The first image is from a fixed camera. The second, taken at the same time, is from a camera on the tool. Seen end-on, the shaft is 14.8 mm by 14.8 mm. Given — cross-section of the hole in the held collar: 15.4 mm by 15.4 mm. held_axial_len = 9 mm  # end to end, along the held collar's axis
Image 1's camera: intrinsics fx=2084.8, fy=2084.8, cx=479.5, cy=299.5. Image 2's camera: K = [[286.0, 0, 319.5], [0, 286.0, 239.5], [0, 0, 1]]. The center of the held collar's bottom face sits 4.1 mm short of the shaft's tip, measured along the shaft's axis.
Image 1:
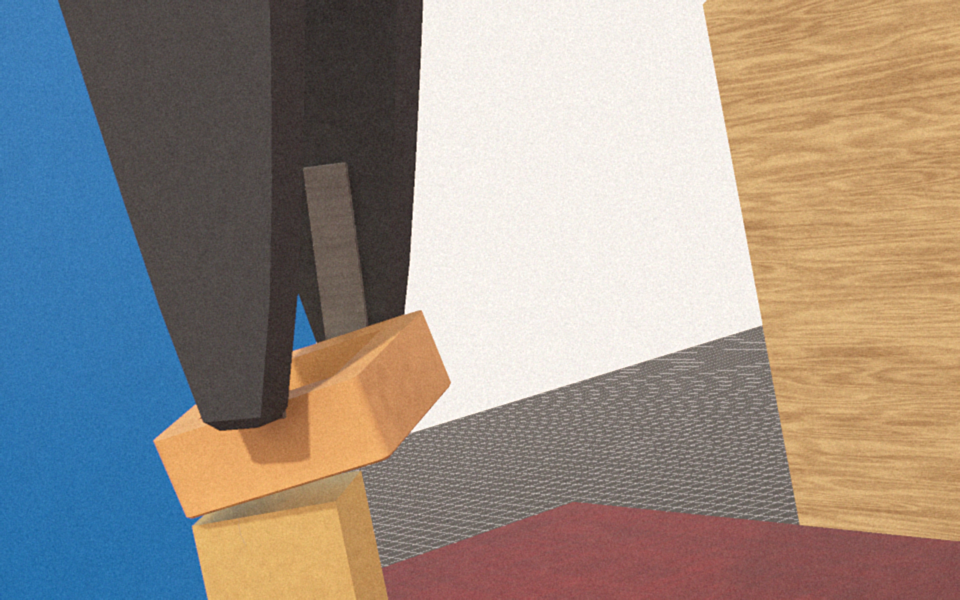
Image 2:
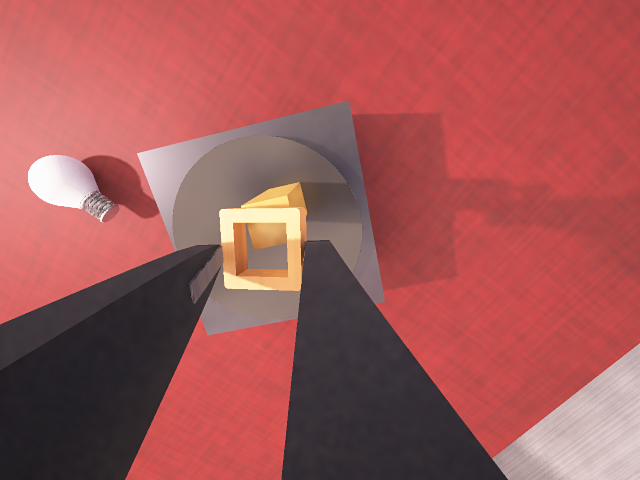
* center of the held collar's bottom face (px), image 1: (323, 450)
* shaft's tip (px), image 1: (279, 497)
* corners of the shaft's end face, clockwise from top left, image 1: (192, 526), (226, 493), (361, 470), (335, 501)
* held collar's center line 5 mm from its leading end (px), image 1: (305, 405)
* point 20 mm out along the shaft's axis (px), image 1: (238, 307)
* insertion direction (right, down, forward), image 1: [0.20, 0.98, 0.10]
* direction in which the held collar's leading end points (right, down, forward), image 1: [0.37, 0.91, 0.18]
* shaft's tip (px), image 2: (270, 223)
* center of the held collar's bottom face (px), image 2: (270, 245)
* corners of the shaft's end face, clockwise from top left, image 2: (241, 205), (287, 195), (298, 240), (254, 249)
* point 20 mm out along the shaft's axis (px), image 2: (255, 241)
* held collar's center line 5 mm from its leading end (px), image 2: (264, 247)
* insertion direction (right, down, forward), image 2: [0.02, -0.29, 0.96]
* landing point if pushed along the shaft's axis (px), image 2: (272, 241)
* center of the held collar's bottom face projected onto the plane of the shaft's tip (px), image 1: (332, 489)
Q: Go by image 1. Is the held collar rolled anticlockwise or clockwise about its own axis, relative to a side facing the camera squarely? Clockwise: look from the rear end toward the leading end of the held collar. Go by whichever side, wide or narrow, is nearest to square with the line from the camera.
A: clockwise
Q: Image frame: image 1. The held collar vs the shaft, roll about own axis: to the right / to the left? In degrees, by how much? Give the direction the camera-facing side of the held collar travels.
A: 11° left
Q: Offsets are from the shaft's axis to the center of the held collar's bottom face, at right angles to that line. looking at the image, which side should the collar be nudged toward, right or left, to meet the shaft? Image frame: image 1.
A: left
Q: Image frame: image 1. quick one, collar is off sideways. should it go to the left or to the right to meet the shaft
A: to the left
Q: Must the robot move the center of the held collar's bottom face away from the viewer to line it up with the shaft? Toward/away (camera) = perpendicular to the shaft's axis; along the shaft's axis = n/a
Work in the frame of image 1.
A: yes
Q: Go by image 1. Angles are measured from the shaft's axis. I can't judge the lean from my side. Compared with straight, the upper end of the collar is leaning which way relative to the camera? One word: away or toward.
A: toward
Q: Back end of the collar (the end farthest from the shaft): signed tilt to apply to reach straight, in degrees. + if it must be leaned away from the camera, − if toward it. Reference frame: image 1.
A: 3°
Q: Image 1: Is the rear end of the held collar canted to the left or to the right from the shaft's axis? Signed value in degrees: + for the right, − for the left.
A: -11
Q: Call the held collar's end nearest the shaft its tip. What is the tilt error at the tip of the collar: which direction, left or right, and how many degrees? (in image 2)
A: Right, 8°
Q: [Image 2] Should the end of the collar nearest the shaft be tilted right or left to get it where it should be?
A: left
